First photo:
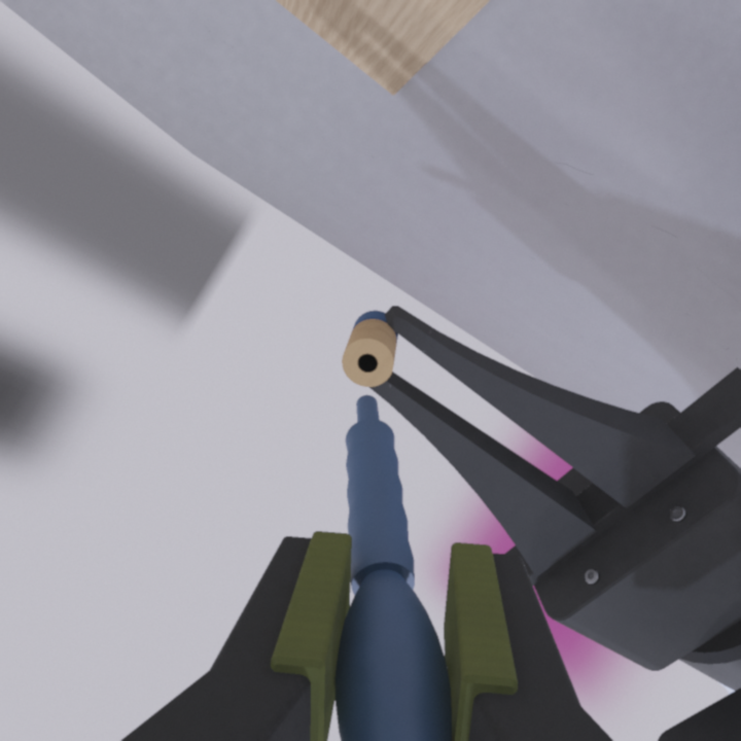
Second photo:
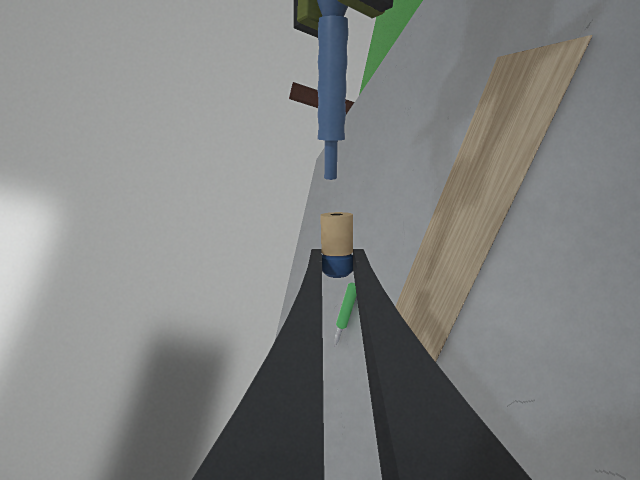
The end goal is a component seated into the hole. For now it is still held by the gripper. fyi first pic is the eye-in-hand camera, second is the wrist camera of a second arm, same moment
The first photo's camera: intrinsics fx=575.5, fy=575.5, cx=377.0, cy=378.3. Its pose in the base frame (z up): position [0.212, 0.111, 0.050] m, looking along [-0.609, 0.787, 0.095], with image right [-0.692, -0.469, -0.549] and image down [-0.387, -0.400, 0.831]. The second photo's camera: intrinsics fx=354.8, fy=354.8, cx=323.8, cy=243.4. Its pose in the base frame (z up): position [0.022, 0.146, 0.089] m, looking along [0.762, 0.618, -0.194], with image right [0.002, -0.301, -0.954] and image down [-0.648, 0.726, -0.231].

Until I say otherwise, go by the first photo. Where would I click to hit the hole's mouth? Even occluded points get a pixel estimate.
(367,363)

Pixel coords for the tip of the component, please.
(366,403)

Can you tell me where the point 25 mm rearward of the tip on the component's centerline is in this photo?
(373,475)

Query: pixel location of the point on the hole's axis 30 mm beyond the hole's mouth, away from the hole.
(352,423)

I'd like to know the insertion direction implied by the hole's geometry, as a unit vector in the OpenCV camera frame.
[0.08, -0.40, 0.91]

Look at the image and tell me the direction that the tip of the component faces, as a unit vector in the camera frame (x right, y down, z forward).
[-0.06, -0.47, 0.88]

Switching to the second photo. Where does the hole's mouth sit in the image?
(336,214)

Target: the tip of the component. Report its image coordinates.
(330,178)

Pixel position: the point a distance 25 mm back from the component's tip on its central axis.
(331,104)

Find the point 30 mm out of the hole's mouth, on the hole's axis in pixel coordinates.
(335,132)

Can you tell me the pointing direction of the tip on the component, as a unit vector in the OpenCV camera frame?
[-0.01, 0.92, 0.38]

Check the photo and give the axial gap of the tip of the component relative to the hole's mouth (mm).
13.8

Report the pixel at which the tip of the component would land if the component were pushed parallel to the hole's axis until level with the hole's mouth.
(331,215)

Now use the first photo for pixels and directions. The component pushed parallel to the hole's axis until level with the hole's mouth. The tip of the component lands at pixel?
(372,378)

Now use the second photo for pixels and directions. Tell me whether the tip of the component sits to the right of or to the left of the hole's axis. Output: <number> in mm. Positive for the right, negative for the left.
-2.0

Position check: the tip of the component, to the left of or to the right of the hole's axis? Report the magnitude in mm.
2.0 mm left

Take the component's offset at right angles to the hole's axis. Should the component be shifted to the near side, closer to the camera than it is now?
No

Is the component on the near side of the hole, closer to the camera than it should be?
Yes

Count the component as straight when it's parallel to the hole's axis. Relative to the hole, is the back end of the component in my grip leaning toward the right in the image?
Yes

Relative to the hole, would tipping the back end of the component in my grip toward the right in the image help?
No

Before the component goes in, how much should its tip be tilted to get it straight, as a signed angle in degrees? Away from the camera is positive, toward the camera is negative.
-9.2°

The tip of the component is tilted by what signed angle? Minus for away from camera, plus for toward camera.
-9.2°

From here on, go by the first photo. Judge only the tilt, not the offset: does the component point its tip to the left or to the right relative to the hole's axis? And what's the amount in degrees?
9.0° left

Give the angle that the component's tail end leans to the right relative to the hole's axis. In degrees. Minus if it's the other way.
9.0
